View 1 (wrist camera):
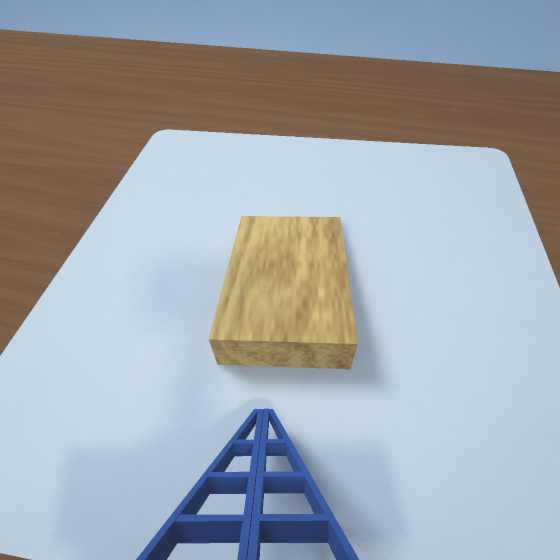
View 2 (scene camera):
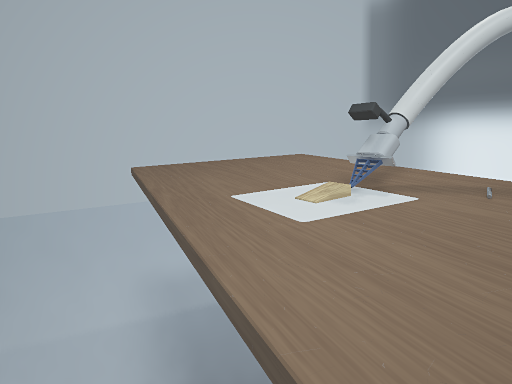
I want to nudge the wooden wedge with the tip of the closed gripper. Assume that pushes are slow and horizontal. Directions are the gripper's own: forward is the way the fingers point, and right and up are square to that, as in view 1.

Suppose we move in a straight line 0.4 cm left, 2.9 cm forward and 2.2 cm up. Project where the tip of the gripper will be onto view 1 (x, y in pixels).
(256, 327)

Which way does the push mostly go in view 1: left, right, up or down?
up

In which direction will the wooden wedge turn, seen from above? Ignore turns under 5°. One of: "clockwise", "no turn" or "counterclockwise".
clockwise
